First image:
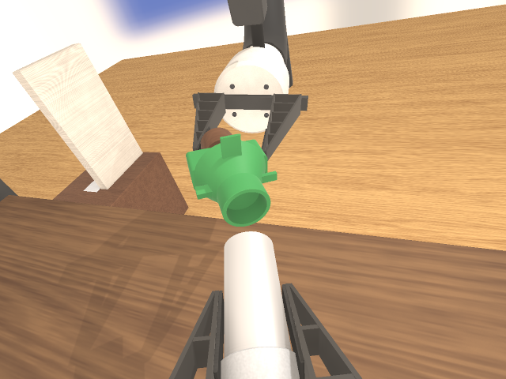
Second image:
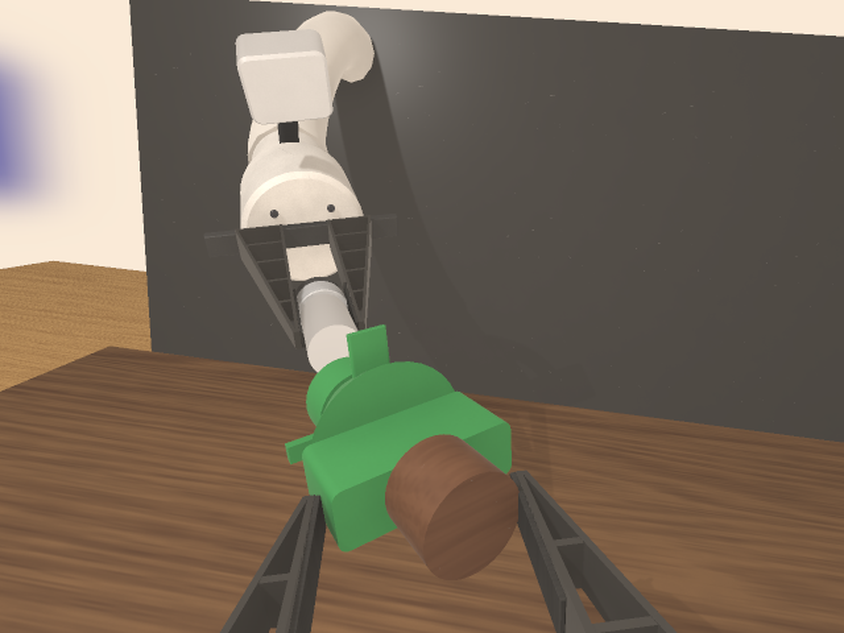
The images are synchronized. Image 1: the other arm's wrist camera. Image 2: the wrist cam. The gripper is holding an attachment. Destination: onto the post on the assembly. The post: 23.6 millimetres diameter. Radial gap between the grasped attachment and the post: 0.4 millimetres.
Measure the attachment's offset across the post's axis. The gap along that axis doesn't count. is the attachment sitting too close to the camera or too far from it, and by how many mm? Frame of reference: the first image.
too far from the camera, 4.0 mm
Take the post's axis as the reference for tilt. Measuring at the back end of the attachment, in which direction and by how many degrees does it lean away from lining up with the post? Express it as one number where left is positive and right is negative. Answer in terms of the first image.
+13.5°
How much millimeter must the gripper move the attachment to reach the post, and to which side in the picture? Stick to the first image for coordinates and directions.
1.1 mm to the left
